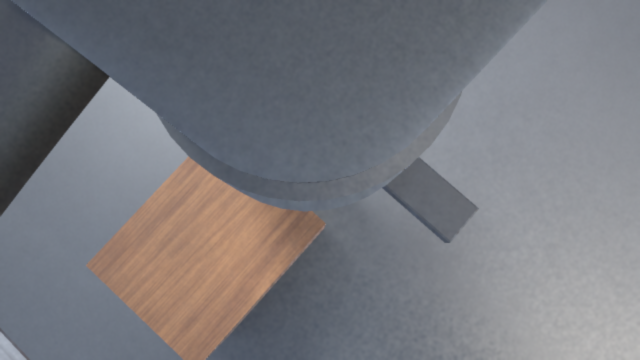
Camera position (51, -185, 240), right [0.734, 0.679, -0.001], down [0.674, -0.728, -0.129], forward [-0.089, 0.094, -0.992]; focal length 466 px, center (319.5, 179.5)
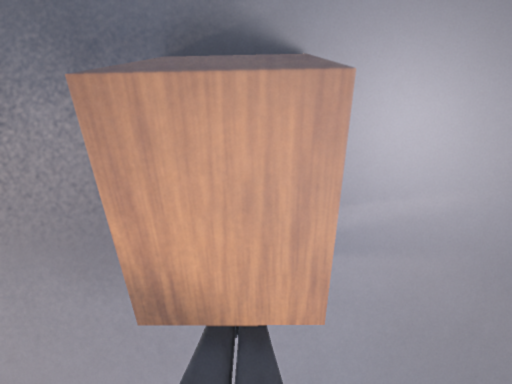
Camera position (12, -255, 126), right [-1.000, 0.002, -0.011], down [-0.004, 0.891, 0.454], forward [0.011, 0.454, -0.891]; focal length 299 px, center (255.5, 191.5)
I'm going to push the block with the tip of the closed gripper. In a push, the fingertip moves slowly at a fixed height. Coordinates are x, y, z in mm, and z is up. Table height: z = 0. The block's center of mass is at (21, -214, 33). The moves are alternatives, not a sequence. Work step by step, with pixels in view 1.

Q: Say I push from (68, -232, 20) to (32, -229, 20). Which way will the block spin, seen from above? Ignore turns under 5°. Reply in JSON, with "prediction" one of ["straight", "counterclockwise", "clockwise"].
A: Center of mass: (224, 243)
Path: (277, 342) to (224, 282)
Looking along the push, its line passes 14 mm left of the center of mass.
Pushing on the left turns it clockwise.
Answer: {"prediction": "clockwise"}

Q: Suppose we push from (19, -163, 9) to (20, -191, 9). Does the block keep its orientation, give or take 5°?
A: Center of mass: (224, 243)
Path: (303, 164) to (266, 206)
The line of the push goes through the center of mass.
That leaves almost no lever to turn it.
Answer: Yes.
